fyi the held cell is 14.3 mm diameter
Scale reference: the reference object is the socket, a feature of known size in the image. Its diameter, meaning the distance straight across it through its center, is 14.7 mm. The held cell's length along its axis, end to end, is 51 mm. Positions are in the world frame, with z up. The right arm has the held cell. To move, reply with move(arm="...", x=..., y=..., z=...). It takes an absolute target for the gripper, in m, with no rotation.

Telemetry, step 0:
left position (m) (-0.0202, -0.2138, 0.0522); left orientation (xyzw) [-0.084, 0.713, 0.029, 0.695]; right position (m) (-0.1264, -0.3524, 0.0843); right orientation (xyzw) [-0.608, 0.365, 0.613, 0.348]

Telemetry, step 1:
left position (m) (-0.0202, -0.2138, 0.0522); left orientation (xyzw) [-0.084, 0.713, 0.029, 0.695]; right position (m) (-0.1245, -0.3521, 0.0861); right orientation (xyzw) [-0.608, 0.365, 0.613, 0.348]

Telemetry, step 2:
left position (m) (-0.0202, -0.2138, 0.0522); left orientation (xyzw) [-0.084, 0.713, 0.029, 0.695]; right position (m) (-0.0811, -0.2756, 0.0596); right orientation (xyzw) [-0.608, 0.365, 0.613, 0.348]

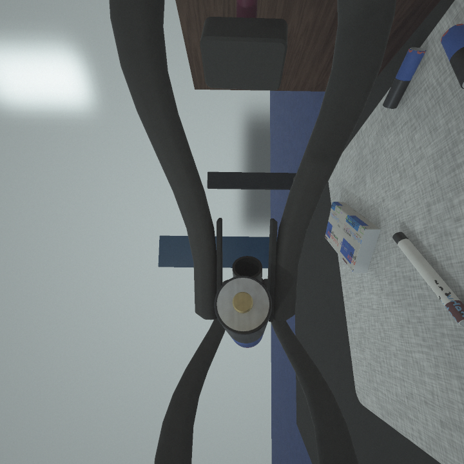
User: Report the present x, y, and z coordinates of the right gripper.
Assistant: (-0.0811, -0.2756, 0.0596)
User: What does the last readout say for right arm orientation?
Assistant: [-0.608, 0.365, 0.613, 0.348]
